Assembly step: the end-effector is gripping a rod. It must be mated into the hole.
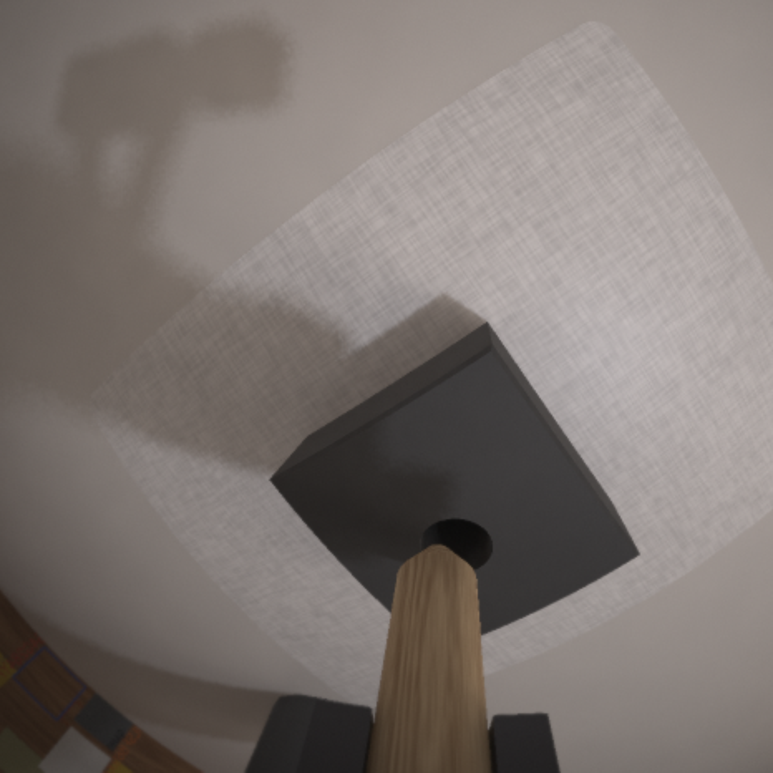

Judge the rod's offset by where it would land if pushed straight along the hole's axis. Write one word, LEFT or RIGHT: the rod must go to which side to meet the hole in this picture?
RIGHT
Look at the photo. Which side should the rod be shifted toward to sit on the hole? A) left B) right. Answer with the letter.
B
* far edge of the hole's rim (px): (453, 573)
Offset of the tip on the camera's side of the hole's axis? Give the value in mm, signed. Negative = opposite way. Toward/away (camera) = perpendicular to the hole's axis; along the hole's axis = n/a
+0.4
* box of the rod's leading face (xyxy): [425, 544, 450, 563]
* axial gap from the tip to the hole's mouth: 5.7 mm
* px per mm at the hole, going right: 2.7
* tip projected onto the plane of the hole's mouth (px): (438, 545)
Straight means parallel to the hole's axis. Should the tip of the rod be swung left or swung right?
It should be swung right.
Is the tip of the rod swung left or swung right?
It's swung left.
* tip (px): (437, 554)
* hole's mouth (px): (456, 547)
